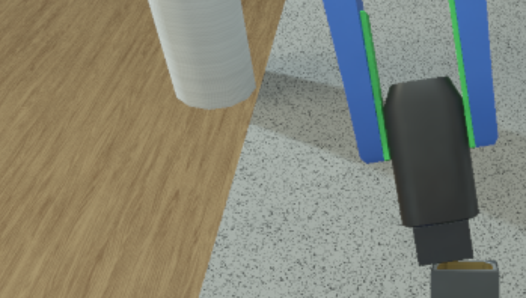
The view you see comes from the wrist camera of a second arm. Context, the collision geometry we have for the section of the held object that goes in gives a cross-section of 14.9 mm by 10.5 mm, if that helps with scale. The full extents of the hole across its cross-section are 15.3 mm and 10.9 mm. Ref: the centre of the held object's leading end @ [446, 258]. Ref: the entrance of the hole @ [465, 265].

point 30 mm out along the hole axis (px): [465, 158]

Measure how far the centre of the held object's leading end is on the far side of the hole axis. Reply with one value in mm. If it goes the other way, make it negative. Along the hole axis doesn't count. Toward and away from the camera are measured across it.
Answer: -3.1

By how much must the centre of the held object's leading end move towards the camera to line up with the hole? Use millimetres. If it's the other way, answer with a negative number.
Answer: -3.1

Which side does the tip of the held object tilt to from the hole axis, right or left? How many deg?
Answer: right, 8°

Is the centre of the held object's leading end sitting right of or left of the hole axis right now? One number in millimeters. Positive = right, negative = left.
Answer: -5.1

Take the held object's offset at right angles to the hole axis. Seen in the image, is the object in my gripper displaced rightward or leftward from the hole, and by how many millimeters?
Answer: Leftward, 5.1 mm
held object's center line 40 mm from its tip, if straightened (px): [446, 111]
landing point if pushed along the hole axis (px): [446, 267]
